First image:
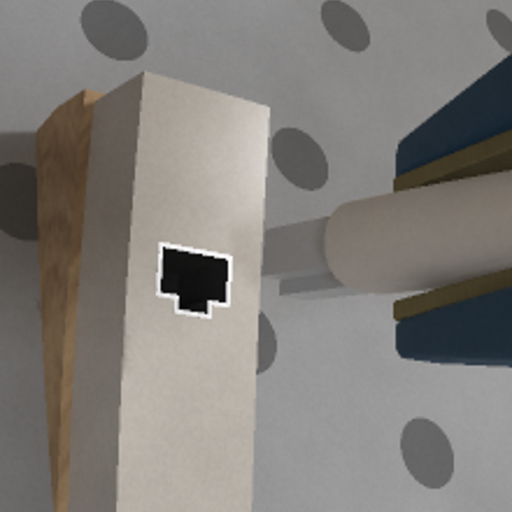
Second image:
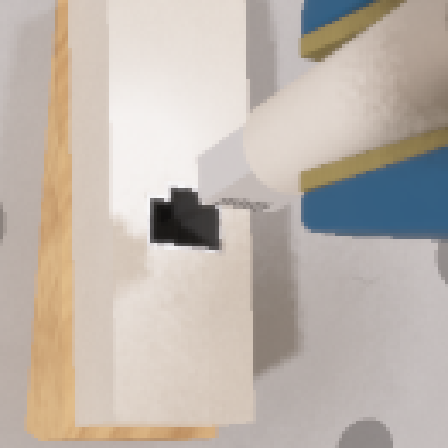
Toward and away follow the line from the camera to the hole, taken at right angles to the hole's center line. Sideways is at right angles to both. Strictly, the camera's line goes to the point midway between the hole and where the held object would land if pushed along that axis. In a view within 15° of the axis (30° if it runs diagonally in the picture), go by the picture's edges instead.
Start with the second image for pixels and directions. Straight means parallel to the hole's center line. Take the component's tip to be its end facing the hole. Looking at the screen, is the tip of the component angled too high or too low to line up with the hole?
Too low
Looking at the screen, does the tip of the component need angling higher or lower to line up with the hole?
Higher
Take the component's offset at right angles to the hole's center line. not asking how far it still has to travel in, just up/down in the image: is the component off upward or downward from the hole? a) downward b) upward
b
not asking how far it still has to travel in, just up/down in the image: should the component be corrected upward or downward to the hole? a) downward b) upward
a
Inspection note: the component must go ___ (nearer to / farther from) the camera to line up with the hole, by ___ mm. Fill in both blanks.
Farther from, 2.4 mm
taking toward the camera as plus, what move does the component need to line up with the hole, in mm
-2.4 mm
